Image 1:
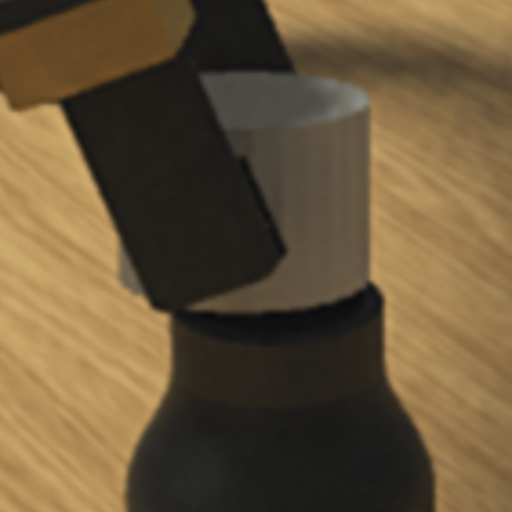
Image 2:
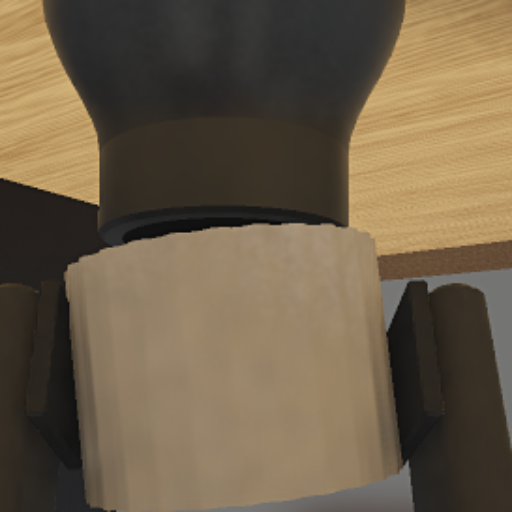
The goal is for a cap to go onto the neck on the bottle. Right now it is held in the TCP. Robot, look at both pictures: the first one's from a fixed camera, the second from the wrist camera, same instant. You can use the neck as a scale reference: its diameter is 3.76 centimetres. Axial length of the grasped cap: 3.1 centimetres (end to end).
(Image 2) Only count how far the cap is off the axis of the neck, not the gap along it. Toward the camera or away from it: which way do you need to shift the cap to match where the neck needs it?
Away
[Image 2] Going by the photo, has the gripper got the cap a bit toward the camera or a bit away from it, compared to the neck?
A bit toward the camera, 5.5 mm.
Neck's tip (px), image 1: (276, 297)
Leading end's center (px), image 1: (244, 275)
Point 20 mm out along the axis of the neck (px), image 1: (274, 189)
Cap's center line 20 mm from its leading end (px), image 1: (243, 163)
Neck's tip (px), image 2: (224, 241)
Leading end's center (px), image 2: (220, 262)
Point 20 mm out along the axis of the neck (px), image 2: (224, 373)
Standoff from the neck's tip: 4.1 mm
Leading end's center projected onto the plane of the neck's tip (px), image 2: (220, 233)
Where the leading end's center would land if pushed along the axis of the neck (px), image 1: (245, 297)
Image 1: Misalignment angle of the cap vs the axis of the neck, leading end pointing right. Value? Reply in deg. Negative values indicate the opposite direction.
-1
